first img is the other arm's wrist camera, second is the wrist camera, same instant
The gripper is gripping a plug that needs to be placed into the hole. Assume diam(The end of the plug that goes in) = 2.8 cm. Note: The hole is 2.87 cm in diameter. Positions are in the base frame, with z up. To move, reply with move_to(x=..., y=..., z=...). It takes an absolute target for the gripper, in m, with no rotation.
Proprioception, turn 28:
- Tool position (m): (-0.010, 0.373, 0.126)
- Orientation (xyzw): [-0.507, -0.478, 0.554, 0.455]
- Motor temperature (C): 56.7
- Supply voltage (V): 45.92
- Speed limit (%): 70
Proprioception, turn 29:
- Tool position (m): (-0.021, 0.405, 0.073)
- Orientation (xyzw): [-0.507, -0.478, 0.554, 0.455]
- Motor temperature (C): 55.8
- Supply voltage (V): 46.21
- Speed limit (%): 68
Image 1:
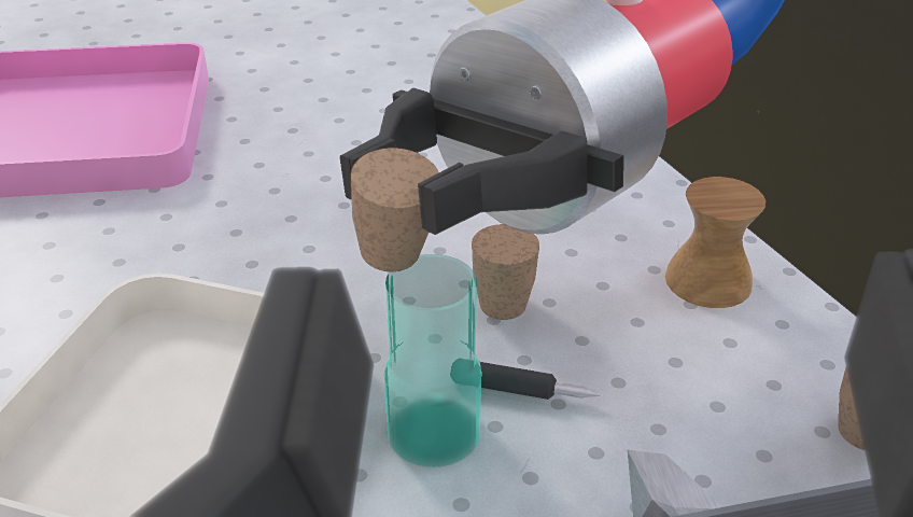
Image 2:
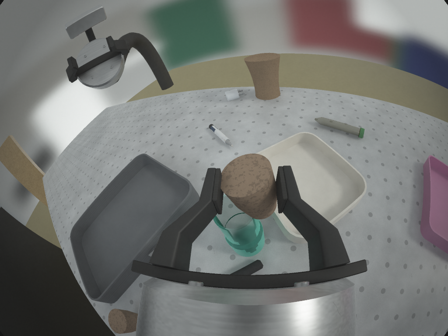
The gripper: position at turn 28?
(-0.010, 0.373, 0.126)

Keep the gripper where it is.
move_to(x=-0.021, y=0.405, z=0.073)
